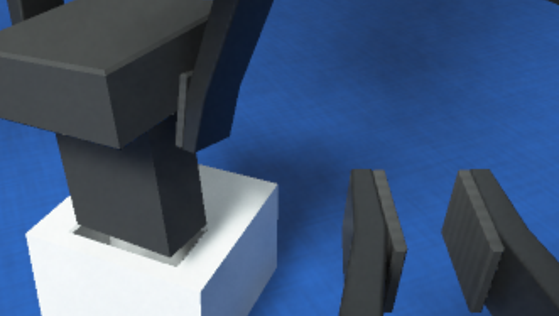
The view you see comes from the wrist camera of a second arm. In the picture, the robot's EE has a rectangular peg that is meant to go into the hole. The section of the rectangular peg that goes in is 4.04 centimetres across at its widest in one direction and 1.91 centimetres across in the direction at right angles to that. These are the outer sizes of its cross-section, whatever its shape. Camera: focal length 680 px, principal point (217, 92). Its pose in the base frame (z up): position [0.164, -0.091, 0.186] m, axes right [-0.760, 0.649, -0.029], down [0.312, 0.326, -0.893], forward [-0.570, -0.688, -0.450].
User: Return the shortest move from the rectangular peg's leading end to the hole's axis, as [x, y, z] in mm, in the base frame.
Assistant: [-2.3, -5.8, 0.0]
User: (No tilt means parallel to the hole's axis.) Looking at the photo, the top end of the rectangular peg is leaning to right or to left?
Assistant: left
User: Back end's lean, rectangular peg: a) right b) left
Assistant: b
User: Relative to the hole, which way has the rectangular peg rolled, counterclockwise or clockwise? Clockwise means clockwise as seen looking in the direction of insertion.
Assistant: Clockwise
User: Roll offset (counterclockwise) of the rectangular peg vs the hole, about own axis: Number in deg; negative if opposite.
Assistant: -8
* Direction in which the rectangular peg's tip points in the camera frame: [0.12, 0.91, 0.40]
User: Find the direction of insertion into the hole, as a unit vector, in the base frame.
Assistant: [0.00, 0.00, -1.00]
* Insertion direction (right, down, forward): [0.03, 0.89, 0.45]
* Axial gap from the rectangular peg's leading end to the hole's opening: 7 mm
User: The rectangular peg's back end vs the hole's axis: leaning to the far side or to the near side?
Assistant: Far side
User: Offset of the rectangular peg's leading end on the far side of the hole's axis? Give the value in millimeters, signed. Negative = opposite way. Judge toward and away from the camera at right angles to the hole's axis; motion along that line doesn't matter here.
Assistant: -6
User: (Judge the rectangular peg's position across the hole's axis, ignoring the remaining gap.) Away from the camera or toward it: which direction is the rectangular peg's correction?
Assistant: Away from the camera.
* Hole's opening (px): (138, 230)
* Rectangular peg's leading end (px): (140, 224)
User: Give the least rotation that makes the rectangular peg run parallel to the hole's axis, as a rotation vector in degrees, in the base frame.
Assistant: [-5, -2, 0]
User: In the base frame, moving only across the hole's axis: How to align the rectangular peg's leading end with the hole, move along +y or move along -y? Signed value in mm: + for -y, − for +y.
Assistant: 6
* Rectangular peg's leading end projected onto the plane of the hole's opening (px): (142, 241)
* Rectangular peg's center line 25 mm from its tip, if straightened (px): (134, 159)
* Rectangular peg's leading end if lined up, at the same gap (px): (136, 213)
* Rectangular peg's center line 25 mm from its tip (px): (127, 158)
